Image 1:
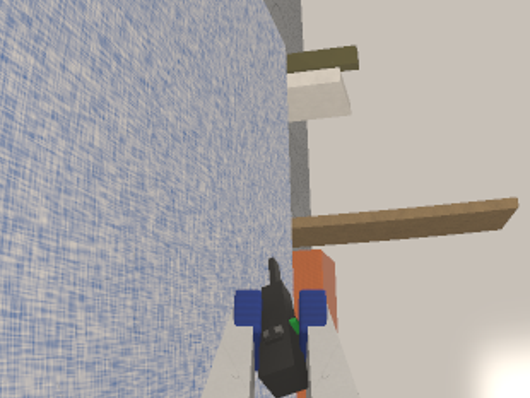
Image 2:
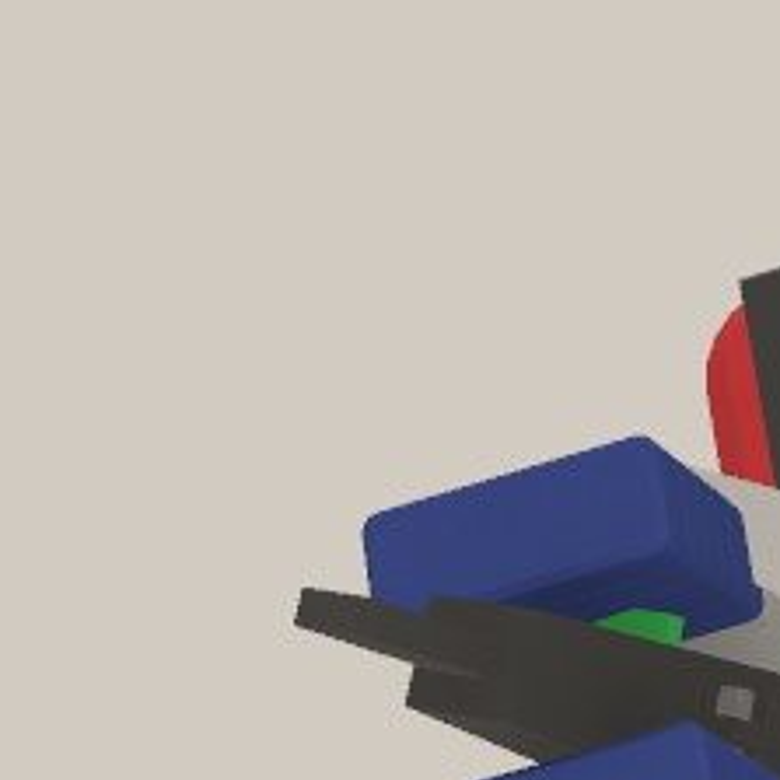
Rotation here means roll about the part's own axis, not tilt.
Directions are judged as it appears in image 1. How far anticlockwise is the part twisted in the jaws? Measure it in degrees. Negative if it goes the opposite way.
25.0
